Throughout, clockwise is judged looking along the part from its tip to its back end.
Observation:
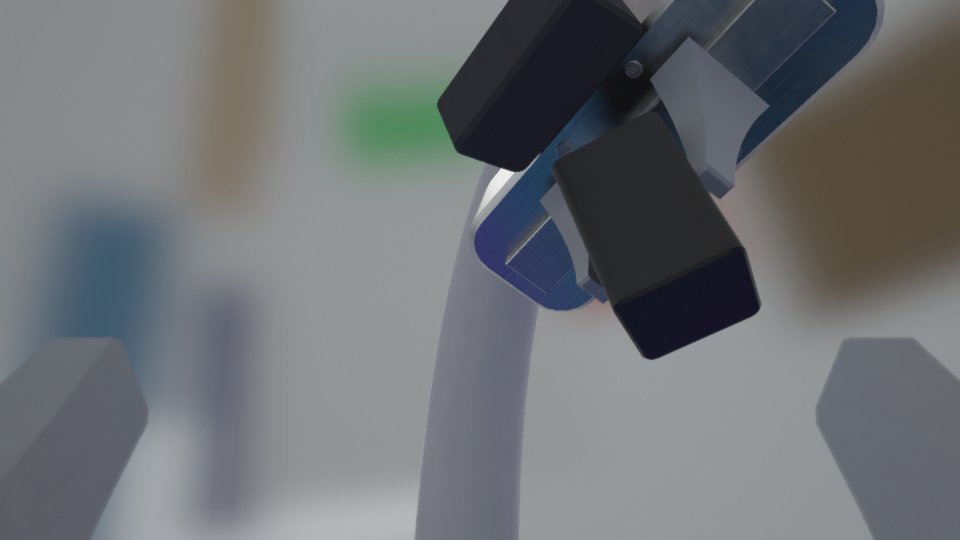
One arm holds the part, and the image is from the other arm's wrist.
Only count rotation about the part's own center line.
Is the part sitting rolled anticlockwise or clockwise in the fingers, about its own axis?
clockwise
